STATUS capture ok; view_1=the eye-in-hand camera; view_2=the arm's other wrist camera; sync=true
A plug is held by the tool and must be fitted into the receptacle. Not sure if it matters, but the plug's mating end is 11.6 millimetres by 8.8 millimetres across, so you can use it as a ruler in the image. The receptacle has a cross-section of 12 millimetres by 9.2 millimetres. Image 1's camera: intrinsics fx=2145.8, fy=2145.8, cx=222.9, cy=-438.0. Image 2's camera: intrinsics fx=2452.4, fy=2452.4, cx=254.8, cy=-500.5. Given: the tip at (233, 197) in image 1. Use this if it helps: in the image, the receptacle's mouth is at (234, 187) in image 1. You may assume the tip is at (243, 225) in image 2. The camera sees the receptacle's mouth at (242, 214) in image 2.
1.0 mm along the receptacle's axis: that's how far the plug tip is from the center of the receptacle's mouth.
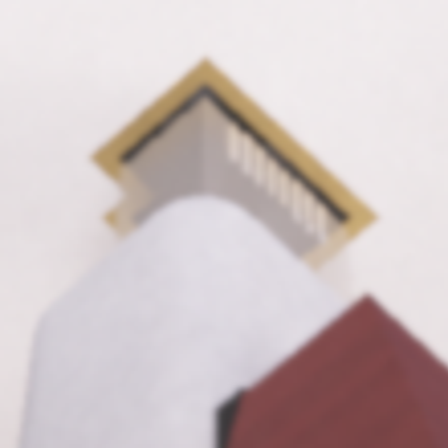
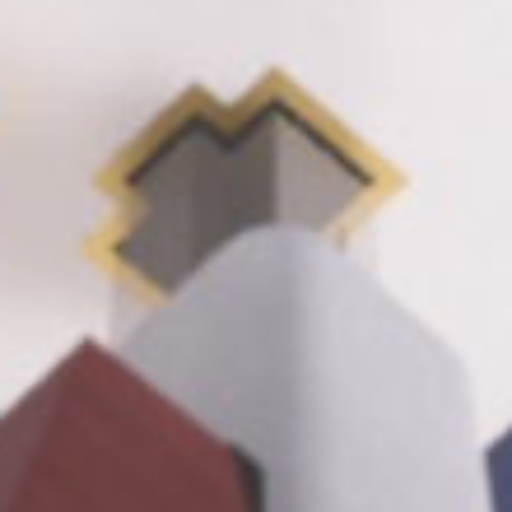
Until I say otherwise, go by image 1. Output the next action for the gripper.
It's lined up and straight, so push it straight in.
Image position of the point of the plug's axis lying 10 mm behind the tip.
(234, 305)
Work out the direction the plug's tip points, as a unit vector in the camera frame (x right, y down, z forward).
[0.00, -0.28, 0.96]
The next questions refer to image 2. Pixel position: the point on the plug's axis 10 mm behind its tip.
(242, 349)
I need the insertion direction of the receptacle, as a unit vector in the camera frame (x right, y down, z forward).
[0.00, -0.28, 0.96]
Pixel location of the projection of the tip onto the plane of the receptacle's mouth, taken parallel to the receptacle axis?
(243, 213)
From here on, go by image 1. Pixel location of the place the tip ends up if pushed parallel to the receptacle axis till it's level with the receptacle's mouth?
(233, 187)
